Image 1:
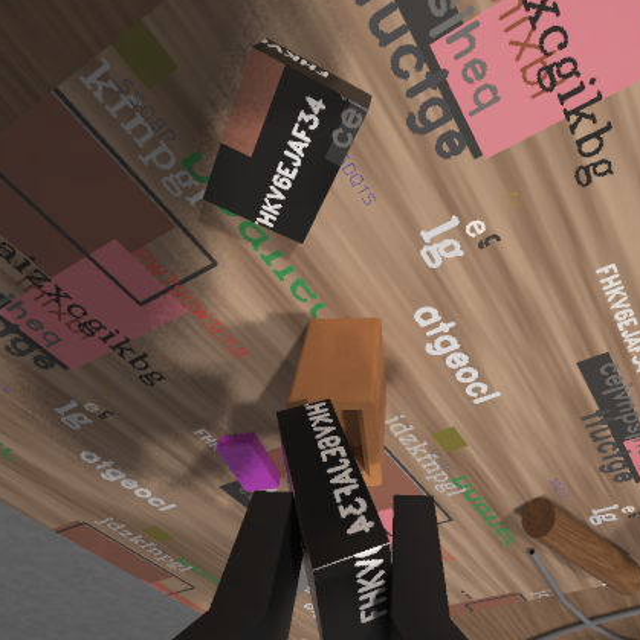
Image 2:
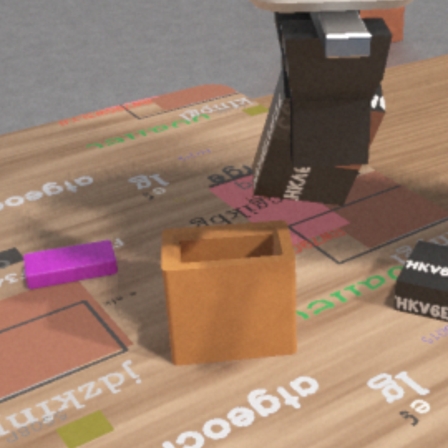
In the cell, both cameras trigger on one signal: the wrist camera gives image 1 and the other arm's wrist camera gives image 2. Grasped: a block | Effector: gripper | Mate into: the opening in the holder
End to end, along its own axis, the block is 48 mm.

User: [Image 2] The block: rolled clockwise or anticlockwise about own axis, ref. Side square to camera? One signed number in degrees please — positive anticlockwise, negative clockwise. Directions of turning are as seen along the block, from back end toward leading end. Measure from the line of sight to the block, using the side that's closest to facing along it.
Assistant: 19
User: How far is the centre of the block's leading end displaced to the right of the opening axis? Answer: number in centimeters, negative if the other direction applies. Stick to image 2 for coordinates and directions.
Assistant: 2.60
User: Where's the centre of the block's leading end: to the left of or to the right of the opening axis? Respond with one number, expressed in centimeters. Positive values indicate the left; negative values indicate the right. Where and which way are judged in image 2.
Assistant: -2.60
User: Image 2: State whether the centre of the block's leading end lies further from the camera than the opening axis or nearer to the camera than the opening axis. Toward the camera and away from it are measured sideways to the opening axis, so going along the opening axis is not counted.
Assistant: Further
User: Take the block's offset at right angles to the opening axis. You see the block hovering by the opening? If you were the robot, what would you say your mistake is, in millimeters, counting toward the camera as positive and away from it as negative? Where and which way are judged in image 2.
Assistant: -4.5 mm
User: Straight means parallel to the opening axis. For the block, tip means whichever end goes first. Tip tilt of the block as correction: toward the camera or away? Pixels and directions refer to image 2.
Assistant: As correction, the tip should be tilted 22° toward the camera.
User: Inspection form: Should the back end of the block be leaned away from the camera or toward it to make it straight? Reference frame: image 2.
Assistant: The back end should be leaned 22° away from the camera.
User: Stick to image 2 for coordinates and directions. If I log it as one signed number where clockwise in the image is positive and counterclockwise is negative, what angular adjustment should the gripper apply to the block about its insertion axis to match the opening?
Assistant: -2°
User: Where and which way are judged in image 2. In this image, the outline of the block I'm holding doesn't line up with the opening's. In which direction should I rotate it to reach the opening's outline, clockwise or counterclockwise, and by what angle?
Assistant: Counterclockwise, 2°.
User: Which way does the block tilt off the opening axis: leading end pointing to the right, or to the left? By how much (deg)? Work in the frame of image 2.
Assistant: Left, 13 deg
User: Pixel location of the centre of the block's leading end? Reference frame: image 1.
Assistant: (309, 452)
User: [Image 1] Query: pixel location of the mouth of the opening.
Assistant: (337, 446)
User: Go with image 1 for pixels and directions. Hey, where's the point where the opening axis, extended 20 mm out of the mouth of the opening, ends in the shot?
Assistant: (329, 501)
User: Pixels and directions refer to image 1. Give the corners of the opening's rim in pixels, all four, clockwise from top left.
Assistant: (307, 414), (356, 414), (364, 476), (320, 475)
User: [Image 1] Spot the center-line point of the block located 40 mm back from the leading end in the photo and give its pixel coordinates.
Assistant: (347, 579)
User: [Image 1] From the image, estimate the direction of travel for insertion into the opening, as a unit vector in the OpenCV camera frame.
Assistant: [0.04, -0.57, 0.82]
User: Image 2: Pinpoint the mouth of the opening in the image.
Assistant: (227, 244)
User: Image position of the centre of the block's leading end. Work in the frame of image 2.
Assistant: (297, 185)
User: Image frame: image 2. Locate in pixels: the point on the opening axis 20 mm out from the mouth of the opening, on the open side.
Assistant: (224, 195)
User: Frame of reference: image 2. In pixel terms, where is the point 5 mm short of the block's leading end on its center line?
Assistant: (301, 176)
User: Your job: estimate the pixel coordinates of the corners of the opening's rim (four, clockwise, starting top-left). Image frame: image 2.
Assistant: (179, 236), (271, 229), (276, 252), (179, 260)
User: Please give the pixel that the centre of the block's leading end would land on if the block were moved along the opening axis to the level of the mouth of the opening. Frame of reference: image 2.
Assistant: (298, 235)
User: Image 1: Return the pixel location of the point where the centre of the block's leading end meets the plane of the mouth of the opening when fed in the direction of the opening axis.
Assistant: (321, 395)
